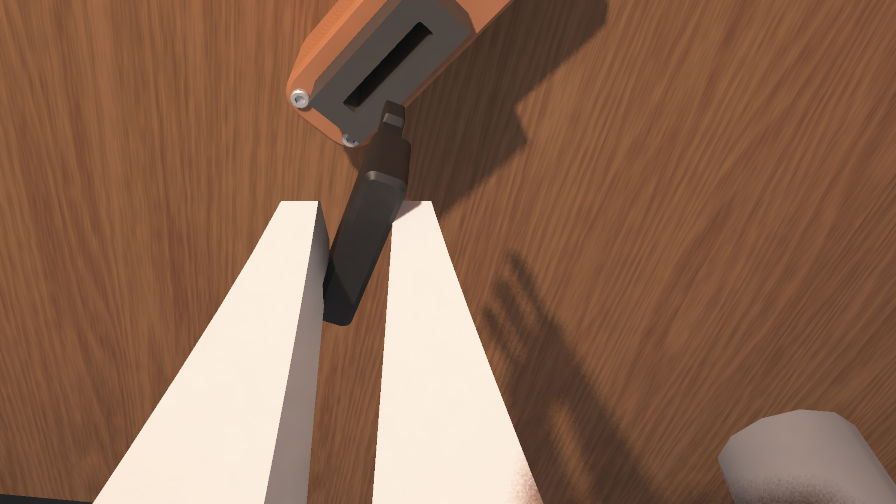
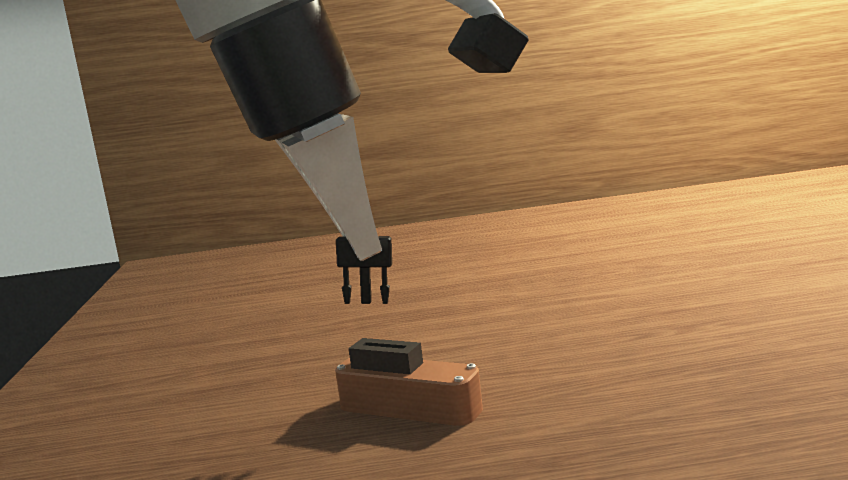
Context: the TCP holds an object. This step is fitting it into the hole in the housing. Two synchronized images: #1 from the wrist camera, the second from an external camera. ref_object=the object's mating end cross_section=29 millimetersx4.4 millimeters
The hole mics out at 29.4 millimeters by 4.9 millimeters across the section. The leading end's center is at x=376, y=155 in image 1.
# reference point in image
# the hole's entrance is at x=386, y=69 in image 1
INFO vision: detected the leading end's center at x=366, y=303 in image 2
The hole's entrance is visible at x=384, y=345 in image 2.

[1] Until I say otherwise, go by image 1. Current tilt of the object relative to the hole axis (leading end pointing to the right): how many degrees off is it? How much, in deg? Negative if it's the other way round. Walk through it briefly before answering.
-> Leading end at x=376, y=155
30 mm back along its center line: x=362, y=225
If it were straight, that would be at x=365, y=238
The difference has a component of 4.3 px to the left
At about 5.42 px/mm, that's 4.3 / 5.42 = 0.8 mm
Its tail end leans asin(0.8 / 30) = 2° that way, so its leading end points to the right
Answer: 2

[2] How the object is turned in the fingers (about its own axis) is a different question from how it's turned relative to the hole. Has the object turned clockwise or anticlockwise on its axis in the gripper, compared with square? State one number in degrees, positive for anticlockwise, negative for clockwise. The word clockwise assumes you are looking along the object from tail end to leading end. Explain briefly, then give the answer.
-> Across its leading end, its midline runs from x=366, y=151 to x=385, y=158
Square in the fingers, that would run from x=366, y=155 to x=386, y=155
So it's rolled about 22° clockwise
Answer: -22

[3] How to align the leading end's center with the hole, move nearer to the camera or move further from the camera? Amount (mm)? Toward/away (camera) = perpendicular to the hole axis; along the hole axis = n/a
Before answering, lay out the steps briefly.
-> Image 1: leading end at x=376, y=155, hole at x=386, y=69
Image 2: leading end at x=366, y=303, hole at x=384, y=345
Let g be the gap along the axis, d the offset away from image 1's camera, and s the offset to the right in image 1
s ≈ 0.2 mm
In image 1 it looks 18.4 mm out along the axis: 0.41 g + 0.91 d = 18.4
In image 2 it looks 26.6 mm out along the axis: 0.93 g - 0.01 d - 0.36 s = 26.6
Solving: g = 28.8 mm, d = 7.3 mm
Answer: Nearer, 7.3 mm

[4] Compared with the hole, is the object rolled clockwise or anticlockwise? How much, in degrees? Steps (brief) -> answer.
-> Across its leading end, its midline runs from x=366, y=151 to x=385, y=158
Matched to the hole, that would run from x=368, y=148 to x=383, y=161
So it's rolled about 22° anticlockwise
Answer: Anticlockwise, 22 deg

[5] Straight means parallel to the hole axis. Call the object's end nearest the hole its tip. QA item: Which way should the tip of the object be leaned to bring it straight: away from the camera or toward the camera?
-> The tip should be leaned 5° toward the camera.

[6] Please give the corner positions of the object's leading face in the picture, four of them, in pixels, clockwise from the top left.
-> x=386, y=99, x=405, y=106, x=367, y=205, x=348, y=199

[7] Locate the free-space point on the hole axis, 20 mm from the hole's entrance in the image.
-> x=381, y=107

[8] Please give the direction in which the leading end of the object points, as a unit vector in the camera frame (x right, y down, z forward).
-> [0.00, -0.55, 0.83]

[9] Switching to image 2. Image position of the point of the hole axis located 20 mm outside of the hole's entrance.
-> x=380, y=314

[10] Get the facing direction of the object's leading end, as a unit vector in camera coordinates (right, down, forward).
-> [0.03, 0.98, 0.21]

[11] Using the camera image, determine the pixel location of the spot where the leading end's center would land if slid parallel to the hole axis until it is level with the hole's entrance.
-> x=372, y=347

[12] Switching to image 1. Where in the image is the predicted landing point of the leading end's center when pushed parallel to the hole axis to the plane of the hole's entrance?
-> x=383, y=96

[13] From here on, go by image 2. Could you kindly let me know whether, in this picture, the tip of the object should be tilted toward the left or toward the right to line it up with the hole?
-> The tip should be tilted toward the right.

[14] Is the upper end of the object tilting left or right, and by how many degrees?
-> Right, 5 degrees

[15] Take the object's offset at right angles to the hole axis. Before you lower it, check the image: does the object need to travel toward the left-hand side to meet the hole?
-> No

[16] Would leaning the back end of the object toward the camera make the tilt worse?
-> No

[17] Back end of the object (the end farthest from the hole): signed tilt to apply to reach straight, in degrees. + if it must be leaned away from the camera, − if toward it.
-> -2°
